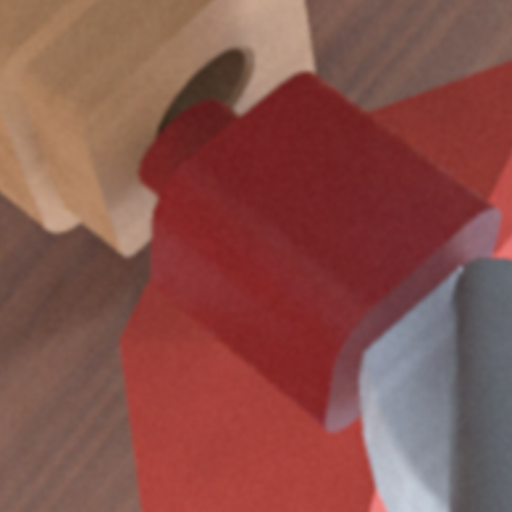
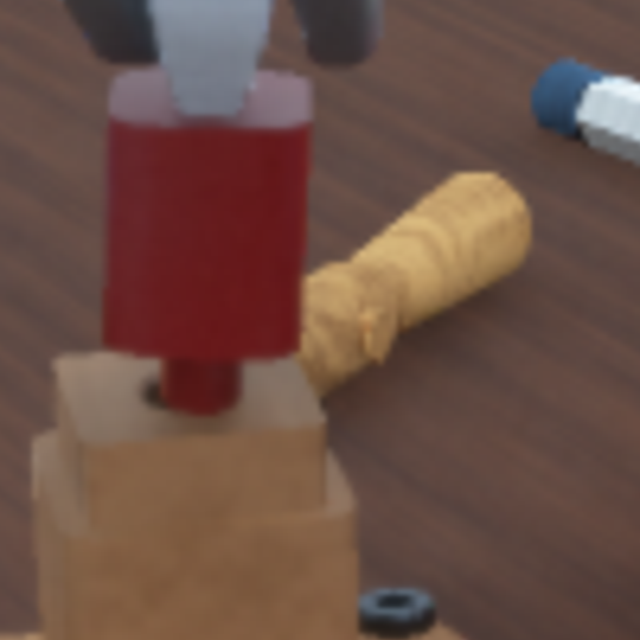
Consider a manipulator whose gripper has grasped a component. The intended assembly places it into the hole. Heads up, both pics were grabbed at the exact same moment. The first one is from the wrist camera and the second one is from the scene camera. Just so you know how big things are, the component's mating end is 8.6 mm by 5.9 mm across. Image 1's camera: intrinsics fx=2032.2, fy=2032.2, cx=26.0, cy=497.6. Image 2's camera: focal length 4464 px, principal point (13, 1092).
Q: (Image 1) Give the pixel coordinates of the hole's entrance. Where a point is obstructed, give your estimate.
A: (205, 101)

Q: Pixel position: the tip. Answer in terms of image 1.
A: (178, 140)

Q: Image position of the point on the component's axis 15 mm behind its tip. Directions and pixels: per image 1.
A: (335, 262)

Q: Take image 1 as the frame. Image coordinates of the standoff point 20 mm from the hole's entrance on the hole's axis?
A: (417, 256)

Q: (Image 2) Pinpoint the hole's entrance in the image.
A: (186, 390)

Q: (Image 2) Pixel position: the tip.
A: (201, 397)

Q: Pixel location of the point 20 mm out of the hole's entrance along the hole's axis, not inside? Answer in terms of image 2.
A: (176, 120)

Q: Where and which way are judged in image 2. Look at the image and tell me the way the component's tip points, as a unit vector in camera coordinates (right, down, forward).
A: [-0.01, 0.89, 0.45]

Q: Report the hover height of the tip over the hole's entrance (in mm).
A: 0.4 mm

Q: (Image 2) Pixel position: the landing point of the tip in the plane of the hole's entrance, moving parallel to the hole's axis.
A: (201, 403)

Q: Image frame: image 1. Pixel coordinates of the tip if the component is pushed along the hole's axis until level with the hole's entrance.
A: (174, 137)

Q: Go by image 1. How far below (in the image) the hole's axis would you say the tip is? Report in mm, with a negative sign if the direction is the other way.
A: 3.2

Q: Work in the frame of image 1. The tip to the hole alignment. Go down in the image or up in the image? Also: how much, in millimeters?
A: Up, 3.2 mm

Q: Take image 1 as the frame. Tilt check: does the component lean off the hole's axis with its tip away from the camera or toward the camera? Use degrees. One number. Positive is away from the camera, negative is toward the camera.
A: -4

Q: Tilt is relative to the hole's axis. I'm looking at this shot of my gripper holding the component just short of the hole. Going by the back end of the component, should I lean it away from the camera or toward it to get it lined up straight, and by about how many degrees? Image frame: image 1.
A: Toward the camera, 4°

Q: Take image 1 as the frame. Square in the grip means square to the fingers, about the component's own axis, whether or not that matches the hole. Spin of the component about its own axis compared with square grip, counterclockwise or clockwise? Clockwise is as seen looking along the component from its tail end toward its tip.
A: Counterclockwise

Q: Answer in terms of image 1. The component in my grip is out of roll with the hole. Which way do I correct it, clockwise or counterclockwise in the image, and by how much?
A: Counterclockwise, by 9°.
